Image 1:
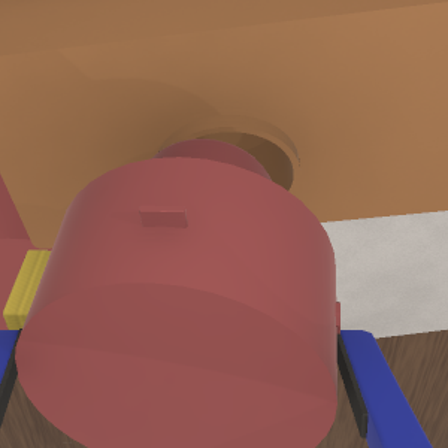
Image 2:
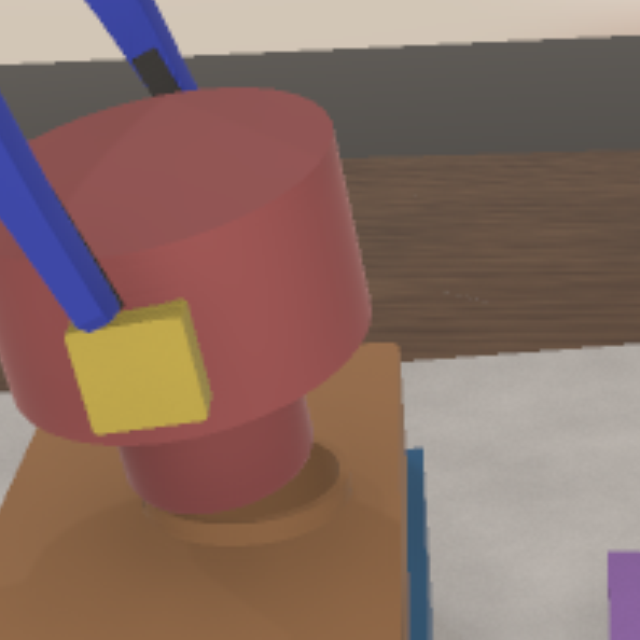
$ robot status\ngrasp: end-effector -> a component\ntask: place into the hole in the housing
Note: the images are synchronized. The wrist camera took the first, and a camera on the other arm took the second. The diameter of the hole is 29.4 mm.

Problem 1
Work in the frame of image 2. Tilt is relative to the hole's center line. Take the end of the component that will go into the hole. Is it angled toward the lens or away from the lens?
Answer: Away from the lens

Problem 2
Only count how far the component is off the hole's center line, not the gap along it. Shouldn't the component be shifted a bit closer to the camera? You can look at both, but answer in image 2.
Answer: No

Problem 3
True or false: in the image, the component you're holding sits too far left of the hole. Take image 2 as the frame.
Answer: True

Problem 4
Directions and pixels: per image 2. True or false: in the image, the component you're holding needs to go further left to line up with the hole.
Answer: False

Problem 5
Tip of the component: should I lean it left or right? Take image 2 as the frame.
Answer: Left.

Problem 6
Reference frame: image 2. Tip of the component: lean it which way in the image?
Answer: Left
